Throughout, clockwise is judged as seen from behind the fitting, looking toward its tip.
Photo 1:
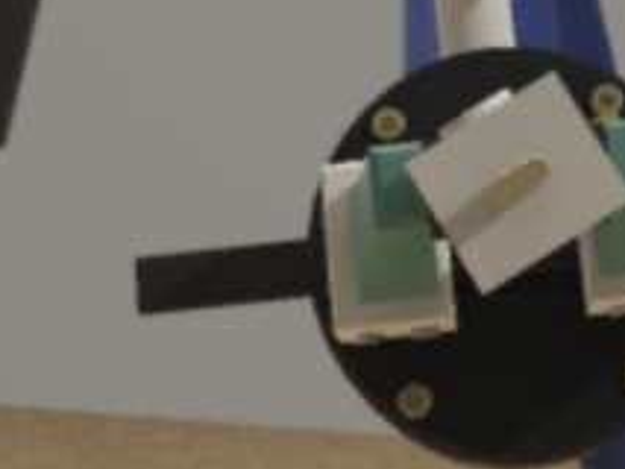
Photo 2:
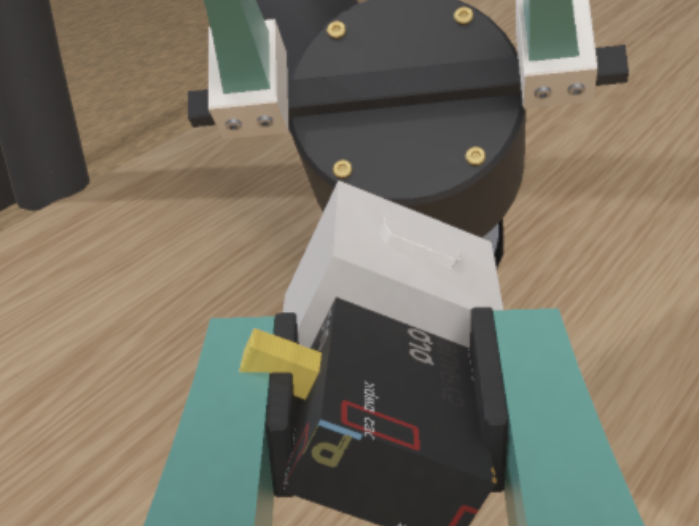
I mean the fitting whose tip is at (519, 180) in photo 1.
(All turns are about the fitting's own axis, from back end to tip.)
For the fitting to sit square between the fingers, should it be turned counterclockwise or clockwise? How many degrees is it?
counterclockwise, 25.7 degrees
